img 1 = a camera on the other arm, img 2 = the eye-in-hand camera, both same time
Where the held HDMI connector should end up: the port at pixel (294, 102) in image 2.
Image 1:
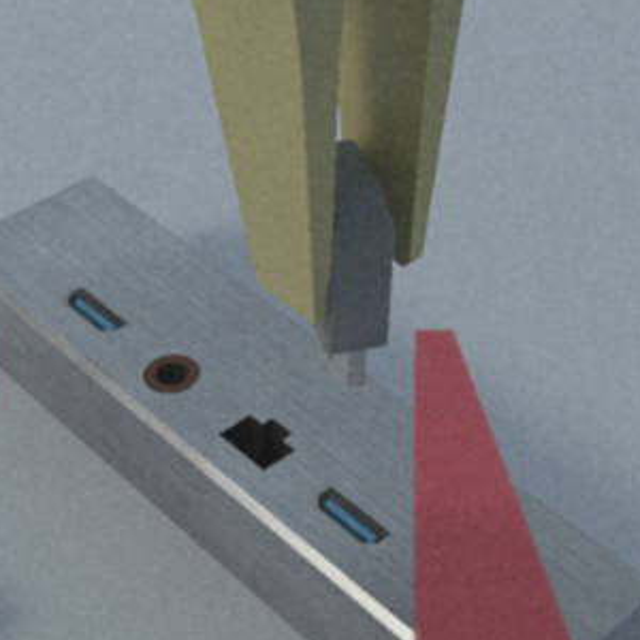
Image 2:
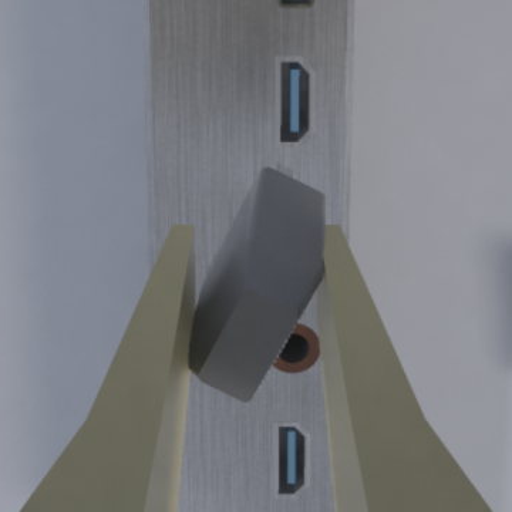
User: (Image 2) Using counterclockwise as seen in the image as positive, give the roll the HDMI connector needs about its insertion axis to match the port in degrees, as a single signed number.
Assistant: 26

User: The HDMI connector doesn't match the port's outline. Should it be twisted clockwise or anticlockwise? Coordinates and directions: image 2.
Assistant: anticlockwise

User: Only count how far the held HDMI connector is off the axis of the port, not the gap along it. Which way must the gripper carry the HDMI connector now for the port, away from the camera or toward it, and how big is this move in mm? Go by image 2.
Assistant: Toward the camera, 6.7 mm.

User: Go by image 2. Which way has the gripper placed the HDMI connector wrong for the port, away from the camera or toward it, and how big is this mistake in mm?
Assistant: Away from the camera, 6.7 mm.

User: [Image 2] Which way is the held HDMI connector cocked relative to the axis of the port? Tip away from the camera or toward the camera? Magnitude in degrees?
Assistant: 0 degrees

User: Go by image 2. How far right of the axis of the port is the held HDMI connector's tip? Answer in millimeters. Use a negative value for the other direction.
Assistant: -5.2

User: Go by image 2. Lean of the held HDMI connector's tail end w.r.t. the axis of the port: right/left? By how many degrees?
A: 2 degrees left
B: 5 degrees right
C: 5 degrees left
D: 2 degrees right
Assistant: C
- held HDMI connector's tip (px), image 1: (337, 360)
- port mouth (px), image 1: (350, 517)
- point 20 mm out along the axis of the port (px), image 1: (347, 429)
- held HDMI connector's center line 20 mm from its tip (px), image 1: (341, 254)
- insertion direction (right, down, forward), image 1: [-0.01, 0.77, 0.64]
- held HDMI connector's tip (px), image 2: (269, 207)
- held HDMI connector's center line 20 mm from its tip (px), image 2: (258, 277)
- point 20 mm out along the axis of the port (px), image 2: (299, 145)
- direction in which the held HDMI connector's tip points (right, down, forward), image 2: [0.08, -0.24, 0.97]
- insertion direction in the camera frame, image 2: [0.00, -0.23, 0.97]
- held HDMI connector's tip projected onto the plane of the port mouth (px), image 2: (267, 141)
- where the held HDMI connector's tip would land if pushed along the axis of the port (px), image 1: (342, 479)

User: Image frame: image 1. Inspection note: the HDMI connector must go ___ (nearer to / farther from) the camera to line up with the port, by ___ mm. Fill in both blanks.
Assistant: Nearer to, 8.4 mm
